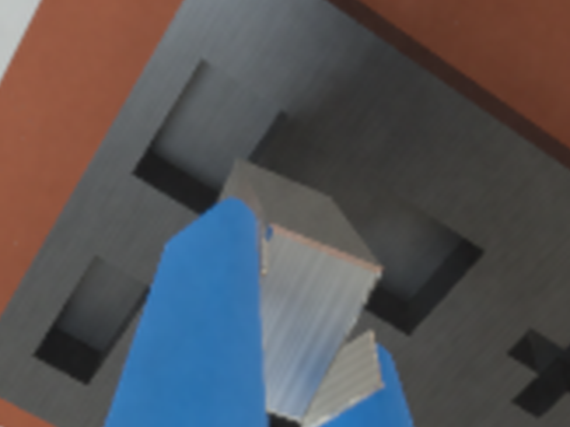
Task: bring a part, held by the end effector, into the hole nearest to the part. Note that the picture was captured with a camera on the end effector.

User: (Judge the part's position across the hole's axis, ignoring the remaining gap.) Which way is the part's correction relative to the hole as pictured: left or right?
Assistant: Left
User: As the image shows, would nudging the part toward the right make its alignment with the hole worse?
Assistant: Yes
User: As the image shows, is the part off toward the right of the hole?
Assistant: Yes
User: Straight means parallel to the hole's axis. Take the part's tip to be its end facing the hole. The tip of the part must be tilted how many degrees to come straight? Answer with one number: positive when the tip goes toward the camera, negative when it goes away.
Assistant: +12°
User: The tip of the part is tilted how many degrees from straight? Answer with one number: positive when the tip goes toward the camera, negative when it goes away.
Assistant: -12°
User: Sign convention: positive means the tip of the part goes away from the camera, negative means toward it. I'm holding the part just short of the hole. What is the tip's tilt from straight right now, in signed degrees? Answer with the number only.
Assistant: 12
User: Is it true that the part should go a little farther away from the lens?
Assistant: No
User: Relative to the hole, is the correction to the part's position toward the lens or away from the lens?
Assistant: Toward the lens
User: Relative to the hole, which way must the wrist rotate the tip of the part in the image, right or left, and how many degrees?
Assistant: Right, 11 degrees
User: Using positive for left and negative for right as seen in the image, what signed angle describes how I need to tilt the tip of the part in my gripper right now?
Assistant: -11°
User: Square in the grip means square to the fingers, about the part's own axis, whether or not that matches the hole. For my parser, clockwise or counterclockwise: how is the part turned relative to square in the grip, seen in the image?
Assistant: counterclockwise
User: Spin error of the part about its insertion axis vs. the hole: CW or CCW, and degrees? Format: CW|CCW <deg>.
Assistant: CCW 7
